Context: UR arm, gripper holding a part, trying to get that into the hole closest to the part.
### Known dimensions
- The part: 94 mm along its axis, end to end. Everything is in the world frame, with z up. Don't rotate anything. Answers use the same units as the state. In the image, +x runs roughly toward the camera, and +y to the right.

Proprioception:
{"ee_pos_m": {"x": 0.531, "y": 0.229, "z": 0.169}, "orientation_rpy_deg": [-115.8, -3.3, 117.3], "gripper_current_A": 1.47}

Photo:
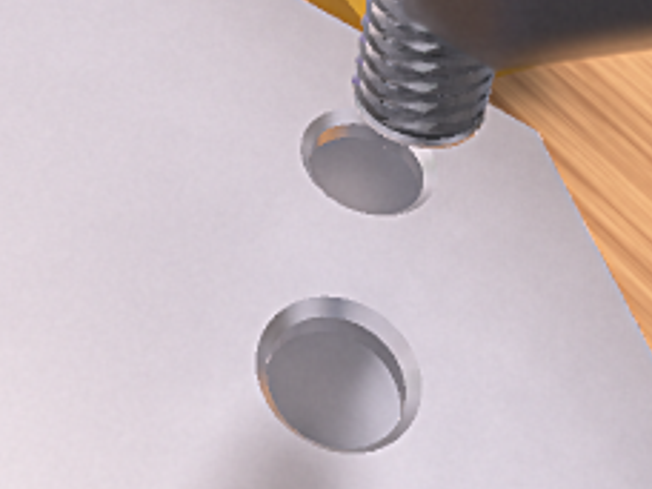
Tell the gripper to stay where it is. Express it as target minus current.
{"x": 0.000, "y": 0.000, "z": 0.000}
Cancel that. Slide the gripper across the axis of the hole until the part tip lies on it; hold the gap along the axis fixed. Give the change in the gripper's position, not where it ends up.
{"x": 0.012, "y": -0.001, "z": 0.000}
